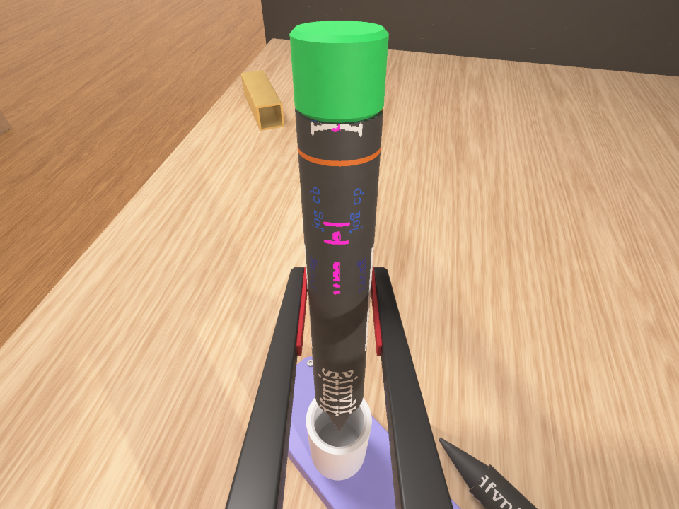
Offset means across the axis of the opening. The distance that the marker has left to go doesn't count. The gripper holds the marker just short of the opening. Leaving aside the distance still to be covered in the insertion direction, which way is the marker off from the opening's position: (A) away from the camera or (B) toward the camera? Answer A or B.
B
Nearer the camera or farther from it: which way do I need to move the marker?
Farther from it.
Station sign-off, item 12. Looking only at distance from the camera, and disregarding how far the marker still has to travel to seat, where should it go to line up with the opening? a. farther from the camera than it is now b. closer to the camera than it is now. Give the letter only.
a
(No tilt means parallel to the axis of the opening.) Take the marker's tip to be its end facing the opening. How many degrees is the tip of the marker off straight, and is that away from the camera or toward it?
10°, toward the camera
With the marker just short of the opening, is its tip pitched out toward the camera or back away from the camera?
Out toward the camera
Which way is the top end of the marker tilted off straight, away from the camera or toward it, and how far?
Away from the camera, 10 degrees
